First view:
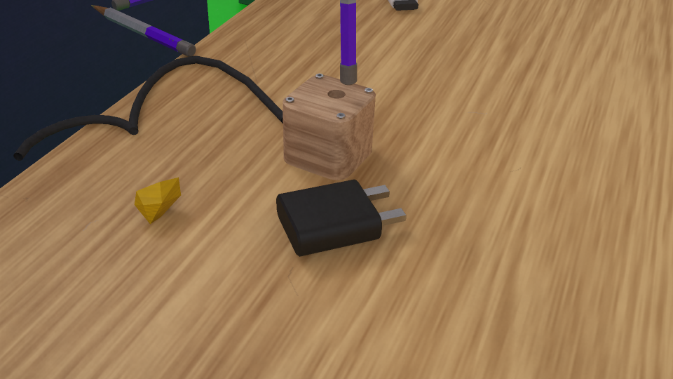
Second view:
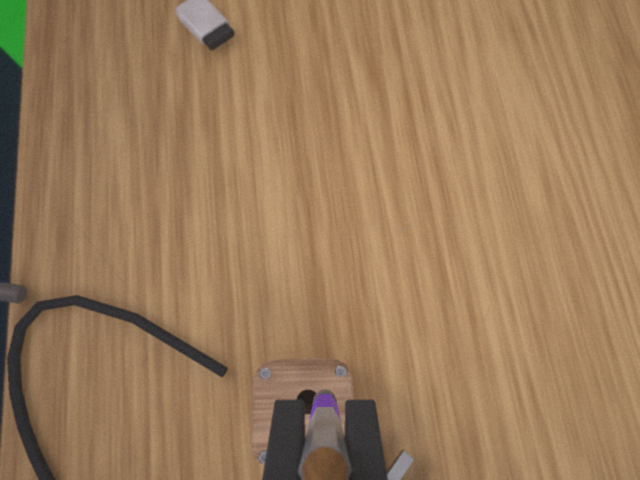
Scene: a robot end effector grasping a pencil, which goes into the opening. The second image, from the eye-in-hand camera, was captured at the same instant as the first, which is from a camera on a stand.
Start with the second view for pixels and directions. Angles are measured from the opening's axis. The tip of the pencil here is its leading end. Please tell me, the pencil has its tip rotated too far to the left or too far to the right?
Too far to the right.
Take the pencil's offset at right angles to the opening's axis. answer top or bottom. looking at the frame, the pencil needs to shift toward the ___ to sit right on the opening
bottom
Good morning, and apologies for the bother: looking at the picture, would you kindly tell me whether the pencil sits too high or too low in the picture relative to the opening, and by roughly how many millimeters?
Too high, by 1.2 mm
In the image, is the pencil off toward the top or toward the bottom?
Top
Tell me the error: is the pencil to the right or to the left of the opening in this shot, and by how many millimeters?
To the right, 7.1 millimeters
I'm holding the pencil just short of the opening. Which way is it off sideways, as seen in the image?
Right.
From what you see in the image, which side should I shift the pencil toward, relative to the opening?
The left
